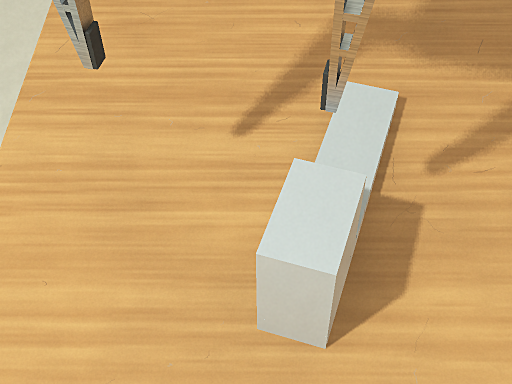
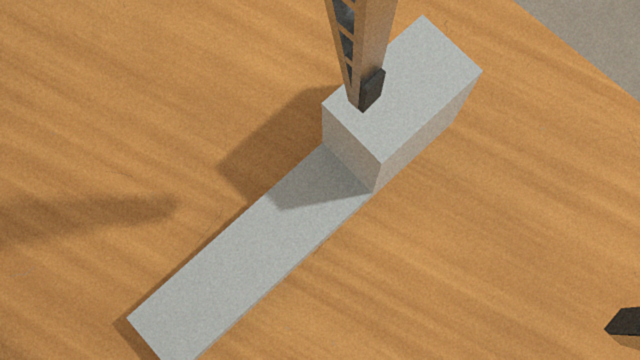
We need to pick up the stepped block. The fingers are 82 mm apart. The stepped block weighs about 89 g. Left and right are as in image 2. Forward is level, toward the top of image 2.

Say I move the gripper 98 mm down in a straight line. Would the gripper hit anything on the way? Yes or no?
Yes
